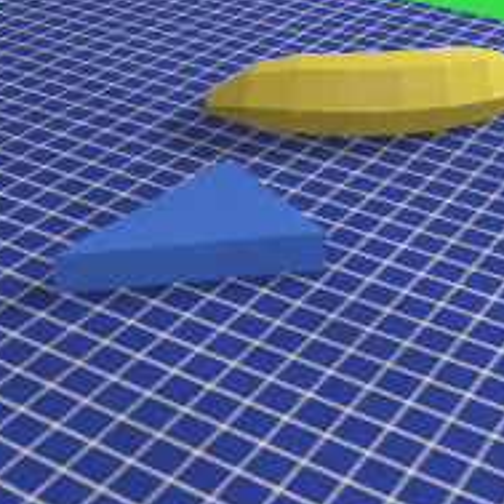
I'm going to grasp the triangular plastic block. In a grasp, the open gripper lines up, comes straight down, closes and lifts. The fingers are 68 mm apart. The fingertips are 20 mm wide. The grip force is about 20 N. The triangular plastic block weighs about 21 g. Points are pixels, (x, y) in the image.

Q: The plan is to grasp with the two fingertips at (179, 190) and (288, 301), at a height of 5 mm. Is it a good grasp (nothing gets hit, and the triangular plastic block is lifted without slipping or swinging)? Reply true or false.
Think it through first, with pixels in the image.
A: Way in: clear.
The fingers overlap it by 8 mm from their tips.
Width at the pads: 45 mm
Once gripped, the pads press on it about 20° from head-on.
Weight: about 21 g
Center of mass: (205, 231), 5 mm horizontally from the middle of where it's gripped
The pads can hold that.
Answer: true
